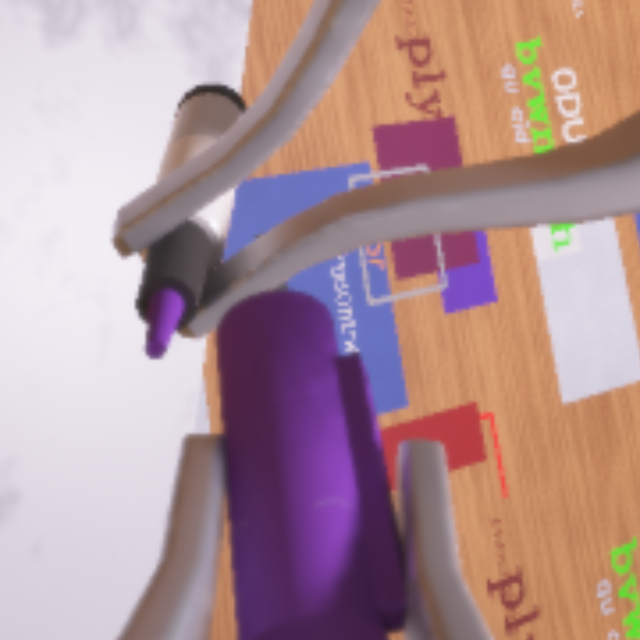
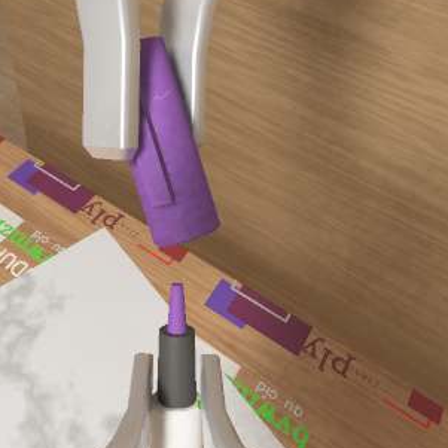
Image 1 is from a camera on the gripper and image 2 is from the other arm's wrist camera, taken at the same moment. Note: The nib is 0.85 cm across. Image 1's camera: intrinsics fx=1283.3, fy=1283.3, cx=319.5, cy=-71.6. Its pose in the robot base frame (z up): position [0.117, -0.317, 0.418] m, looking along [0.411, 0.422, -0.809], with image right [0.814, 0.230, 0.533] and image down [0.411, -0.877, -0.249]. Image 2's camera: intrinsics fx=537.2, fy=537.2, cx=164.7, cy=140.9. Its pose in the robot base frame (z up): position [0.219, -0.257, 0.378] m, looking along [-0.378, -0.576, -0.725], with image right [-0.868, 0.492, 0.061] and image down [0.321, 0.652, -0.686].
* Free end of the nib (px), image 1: x=155, y=349
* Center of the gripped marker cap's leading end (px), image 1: x=274, y=330
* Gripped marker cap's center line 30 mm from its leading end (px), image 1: x=309, y=608
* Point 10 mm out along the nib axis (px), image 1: x=142, y=401
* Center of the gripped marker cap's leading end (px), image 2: x=187, y=234
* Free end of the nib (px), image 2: x=177, y=284
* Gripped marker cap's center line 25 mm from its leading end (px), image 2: x=145, y=99
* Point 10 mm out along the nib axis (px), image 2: x=177, y=237
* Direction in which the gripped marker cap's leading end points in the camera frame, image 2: [0.29, 0.96, 0.00]
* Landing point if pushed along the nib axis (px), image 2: x=187, y=316
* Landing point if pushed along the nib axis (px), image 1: x=280, y=260

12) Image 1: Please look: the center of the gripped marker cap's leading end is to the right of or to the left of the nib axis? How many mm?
Right, 12.5 mm

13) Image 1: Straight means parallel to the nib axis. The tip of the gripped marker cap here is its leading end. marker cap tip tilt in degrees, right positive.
-10

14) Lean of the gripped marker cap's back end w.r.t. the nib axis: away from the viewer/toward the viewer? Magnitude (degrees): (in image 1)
Away, 14 degrees

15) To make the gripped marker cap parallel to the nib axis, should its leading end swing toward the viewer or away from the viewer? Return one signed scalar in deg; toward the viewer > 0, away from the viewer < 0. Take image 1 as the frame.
-14

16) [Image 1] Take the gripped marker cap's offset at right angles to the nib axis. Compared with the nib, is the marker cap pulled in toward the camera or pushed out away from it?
Pulled in

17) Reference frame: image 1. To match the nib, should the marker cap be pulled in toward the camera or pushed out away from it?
Pushed out
